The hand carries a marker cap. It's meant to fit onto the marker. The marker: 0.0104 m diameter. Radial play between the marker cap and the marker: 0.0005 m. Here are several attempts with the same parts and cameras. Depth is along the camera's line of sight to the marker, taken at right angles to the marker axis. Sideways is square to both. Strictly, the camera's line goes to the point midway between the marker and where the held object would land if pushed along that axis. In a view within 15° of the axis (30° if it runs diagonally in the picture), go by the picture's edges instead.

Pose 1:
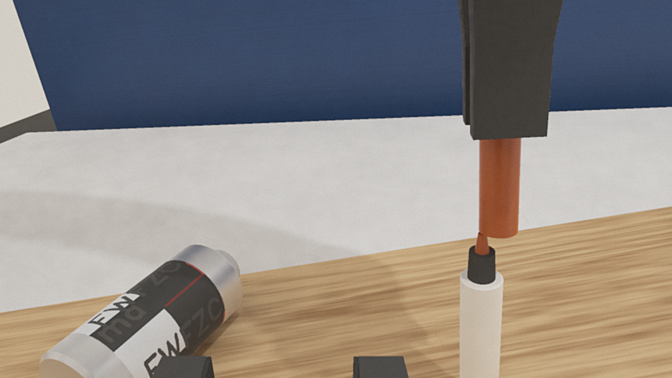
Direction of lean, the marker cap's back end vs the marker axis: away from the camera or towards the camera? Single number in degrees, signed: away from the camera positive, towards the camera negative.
6
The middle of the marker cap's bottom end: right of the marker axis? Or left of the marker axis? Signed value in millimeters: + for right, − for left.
5.3
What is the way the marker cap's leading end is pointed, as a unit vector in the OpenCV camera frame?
[0.09, 0.95, 0.31]
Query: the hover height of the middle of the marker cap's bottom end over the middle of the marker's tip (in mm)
1.0

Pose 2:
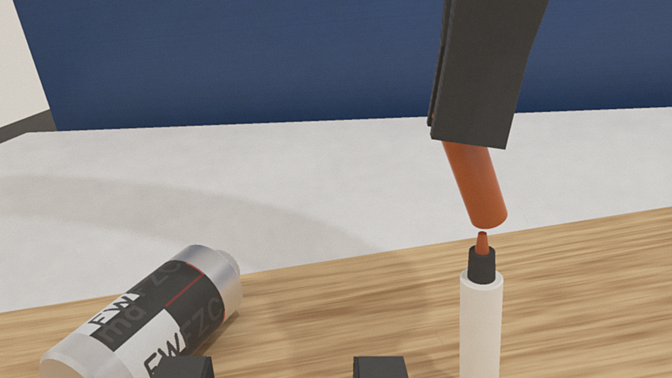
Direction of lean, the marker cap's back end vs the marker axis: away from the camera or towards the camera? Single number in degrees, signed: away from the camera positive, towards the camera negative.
-15
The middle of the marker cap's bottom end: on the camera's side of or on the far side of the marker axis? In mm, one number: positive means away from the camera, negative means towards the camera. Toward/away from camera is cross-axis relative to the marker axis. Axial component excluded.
5.6
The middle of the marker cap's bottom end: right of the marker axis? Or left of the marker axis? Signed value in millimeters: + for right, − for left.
2.1
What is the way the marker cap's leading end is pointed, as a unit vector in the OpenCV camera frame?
[0.41, 0.76, 0.51]
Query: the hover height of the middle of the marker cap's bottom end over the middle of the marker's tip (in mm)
3.8

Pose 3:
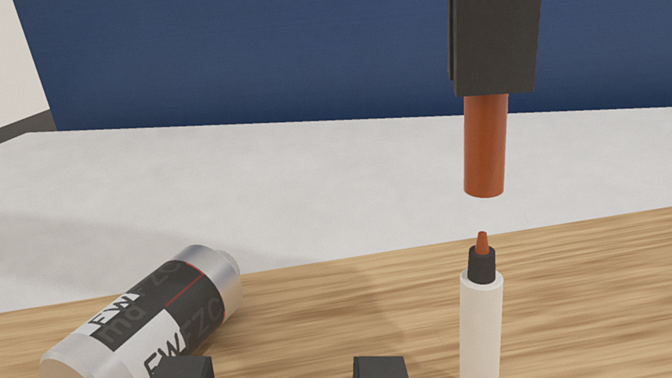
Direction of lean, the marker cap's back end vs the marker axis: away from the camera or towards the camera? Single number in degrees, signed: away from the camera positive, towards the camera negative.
0
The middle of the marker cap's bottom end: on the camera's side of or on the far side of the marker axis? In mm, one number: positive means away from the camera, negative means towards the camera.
0.0
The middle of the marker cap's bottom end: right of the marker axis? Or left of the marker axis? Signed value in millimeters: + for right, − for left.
0.0
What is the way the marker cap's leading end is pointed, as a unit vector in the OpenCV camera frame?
[0.10, 0.91, 0.40]
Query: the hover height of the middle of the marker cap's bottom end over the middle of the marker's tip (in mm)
17.1

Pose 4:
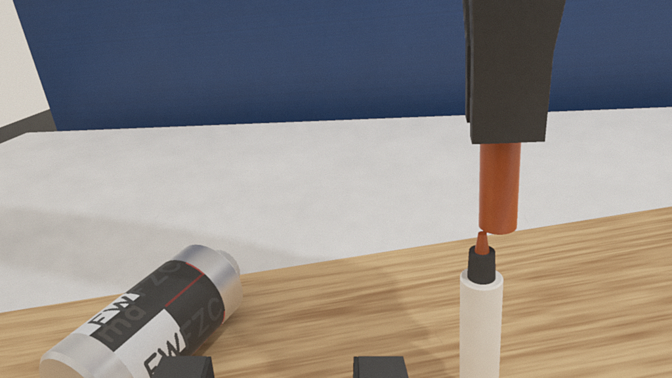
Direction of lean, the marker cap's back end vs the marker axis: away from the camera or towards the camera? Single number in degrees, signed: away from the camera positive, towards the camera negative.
1
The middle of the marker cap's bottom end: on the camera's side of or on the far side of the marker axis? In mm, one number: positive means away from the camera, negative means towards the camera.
5.2
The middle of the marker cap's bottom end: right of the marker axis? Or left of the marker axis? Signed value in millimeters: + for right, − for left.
5.1
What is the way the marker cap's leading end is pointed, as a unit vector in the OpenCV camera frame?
[0.10, 0.92, 0.38]
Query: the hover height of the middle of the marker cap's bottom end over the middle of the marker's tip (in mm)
0.3

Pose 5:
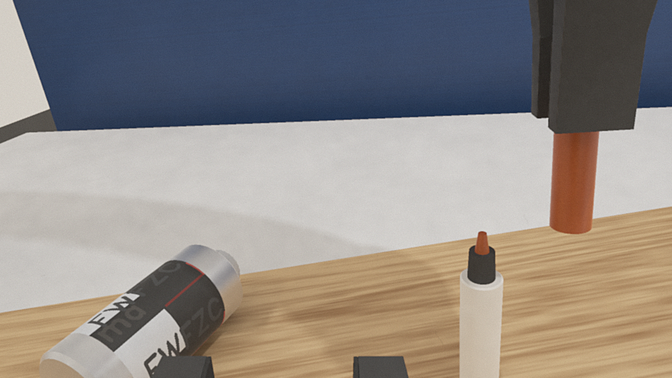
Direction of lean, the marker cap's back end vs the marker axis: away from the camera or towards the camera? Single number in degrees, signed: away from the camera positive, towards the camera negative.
5
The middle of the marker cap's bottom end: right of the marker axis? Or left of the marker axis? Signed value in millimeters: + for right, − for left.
28.6
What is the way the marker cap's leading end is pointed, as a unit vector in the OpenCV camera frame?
[0.10, 0.94, 0.32]
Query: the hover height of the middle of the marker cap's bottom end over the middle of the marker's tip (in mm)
1.9

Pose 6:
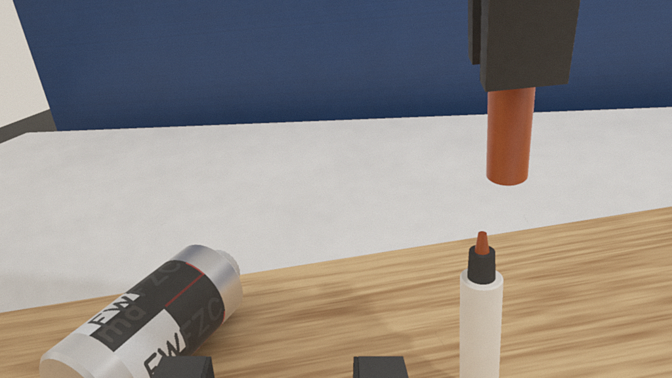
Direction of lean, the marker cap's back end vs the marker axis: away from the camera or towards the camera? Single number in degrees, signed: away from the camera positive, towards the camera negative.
-9
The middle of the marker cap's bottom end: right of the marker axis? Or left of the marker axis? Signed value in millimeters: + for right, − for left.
7.4
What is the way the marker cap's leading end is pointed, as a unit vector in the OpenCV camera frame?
[0.14, 0.84, 0.52]
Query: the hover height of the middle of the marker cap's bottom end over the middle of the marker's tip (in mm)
22.6

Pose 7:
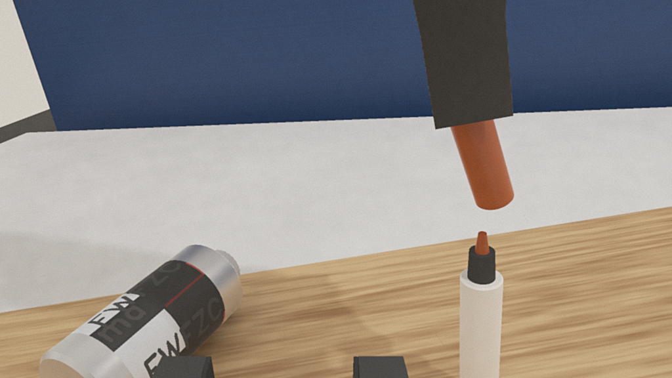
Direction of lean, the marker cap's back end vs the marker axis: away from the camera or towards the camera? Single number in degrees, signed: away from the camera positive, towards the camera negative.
-14
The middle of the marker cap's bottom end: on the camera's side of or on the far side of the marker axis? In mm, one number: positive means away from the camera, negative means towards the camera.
2.1
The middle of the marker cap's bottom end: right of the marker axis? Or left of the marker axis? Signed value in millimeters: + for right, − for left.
3.8
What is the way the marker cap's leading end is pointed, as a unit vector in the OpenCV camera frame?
[0.40, 0.77, 0.49]
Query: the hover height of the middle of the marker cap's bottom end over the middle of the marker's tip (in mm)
13.2
